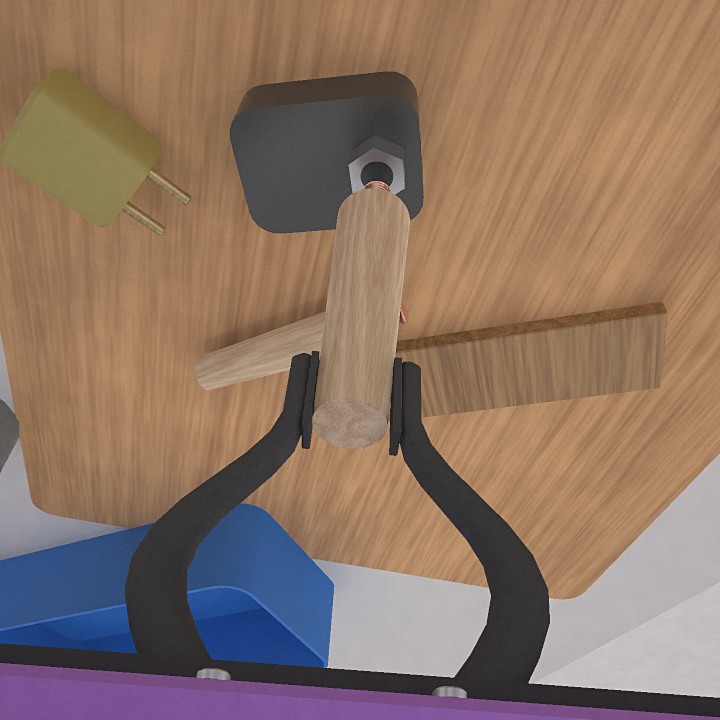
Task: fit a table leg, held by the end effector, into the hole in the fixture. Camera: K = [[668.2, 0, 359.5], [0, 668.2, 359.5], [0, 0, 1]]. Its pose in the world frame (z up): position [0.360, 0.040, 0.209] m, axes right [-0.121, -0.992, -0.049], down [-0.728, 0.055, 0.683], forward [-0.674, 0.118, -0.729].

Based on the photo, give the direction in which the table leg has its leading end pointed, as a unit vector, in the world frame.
[-0.01, -0.03, -1.00]

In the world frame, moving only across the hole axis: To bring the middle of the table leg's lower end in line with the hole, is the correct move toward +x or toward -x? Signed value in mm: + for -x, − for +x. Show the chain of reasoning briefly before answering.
Move to the right ≈ -0.3 mm, along [-0.16, -0.99, 0.00]
Move further from the camera ≈ -2.5 mm, along [-0.99, 0.16, 0.00]
x: -0.3 × -0.16 + -2.5 × -0.99 = 2.5 mm
Final answer: -2.5

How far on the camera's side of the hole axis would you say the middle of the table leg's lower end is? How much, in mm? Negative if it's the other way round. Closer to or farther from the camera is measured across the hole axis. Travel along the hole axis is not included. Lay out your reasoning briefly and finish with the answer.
Leading end at (376, 193), hole at (376, 176)
Gap along the axis ≈ 6.9 mm
Pushed straight in, it lands at (377, 183)
Its miss has a component of 6.7 px further from the camera
Scale that way ≈ 2.71 px/mm
Offset = 6.7 / 2.71 = 2.5 mm
Final answer: -2.5

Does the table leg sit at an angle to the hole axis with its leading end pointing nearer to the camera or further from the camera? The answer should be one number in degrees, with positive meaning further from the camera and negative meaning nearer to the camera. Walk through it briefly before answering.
If it were straight, the table leg would be seen about 29° from end-on
It's seen about 29° from end-on
Its tail end leans 29 - 29 = 0°
Final answer: 0

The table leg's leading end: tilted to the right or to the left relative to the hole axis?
right

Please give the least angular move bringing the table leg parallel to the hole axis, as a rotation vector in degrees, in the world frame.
[2, -1, 0]

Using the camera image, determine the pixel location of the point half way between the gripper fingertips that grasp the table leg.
(356, 366)

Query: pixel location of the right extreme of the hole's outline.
(393, 177)

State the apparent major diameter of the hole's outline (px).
33 px

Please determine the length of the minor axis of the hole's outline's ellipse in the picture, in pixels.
30 px

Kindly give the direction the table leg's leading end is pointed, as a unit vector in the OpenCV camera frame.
[0.08, -0.68, 0.73]

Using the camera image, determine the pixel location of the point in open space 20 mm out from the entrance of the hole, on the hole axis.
(375, 207)

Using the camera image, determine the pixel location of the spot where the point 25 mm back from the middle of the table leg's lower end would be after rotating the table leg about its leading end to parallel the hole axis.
(374, 234)

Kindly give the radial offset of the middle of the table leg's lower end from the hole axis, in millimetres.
2.5 mm
